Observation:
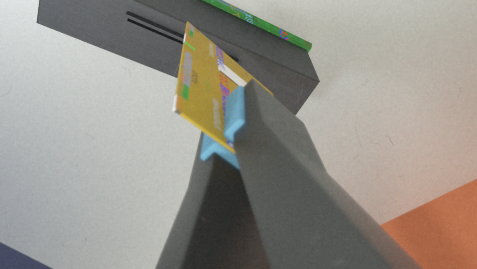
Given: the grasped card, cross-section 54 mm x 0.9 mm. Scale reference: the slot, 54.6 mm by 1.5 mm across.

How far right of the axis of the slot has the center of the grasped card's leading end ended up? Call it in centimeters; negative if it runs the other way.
2.4
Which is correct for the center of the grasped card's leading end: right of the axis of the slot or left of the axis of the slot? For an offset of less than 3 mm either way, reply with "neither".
right
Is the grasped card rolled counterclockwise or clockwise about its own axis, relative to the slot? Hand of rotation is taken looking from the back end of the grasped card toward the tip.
clockwise
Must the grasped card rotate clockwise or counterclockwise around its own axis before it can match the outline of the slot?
counterclockwise
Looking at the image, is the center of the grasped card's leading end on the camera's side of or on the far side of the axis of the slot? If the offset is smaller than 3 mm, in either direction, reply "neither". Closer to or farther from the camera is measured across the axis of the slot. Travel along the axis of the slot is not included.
neither
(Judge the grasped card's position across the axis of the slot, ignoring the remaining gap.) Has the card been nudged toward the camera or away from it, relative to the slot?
Away from it
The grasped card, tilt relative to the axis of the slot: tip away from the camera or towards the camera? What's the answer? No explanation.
away
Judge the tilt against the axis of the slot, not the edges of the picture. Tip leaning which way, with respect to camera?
Away from the camera.
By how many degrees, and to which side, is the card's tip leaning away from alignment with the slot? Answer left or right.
2.5 degrees, left
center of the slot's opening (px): (183, 43)
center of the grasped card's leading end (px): (232, 60)
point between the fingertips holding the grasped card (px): (252, 126)
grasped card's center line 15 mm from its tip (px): (234, 71)
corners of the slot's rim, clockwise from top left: (129, 18), (233, 63), (232, 65), (128, 21)
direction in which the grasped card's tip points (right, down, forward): [-0.09, -0.51, 0.85]
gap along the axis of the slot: 0.8 cm
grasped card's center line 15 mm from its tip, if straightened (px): (232, 75)
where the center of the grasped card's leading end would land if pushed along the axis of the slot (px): (232, 53)
